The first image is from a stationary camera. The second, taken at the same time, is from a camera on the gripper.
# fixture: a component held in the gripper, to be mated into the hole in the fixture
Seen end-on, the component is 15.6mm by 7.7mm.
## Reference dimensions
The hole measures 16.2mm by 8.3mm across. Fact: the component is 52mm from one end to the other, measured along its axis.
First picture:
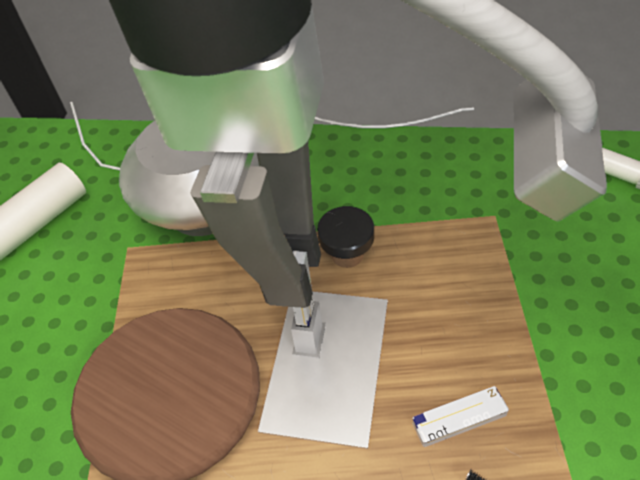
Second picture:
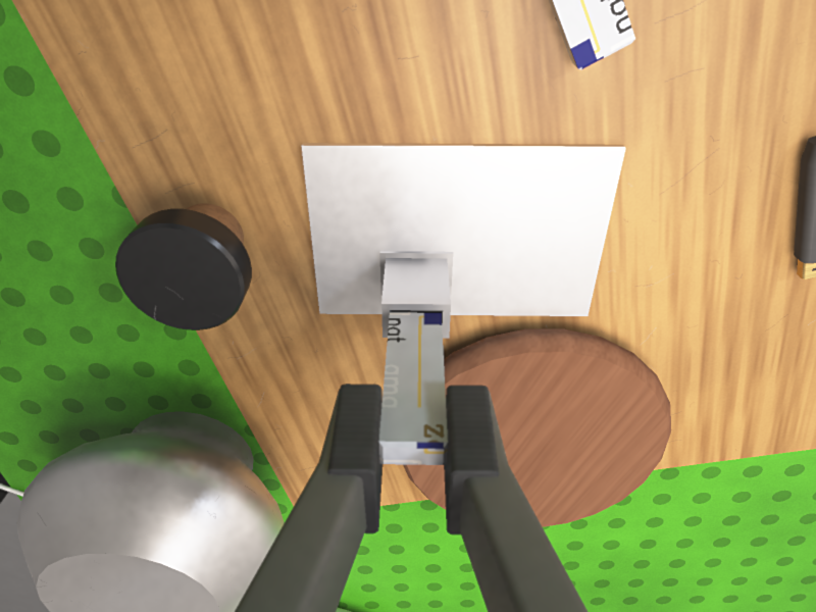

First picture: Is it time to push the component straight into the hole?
Yes. It's lined up and straight, so slide it straight in.
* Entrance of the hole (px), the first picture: (305, 315)
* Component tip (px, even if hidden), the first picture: (305, 314)
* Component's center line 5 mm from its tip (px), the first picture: (304, 310)
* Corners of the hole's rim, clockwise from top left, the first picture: (300, 302), (314, 304), (309, 327), (295, 326)
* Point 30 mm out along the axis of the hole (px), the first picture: (300, 286)
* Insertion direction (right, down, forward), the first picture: [0.07, 0.62, 0.78]
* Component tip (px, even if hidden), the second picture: (415, 321)
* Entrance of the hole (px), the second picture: (416, 321)
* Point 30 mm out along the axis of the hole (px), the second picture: (415, 389)
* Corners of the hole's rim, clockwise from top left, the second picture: (389, 310), (442, 310), (442, 332), (389, 331)
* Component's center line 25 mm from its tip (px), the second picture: (414, 376)
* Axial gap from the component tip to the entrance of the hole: 0.2 mm
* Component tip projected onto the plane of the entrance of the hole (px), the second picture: (415, 321)
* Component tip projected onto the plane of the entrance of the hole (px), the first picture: (305, 314)
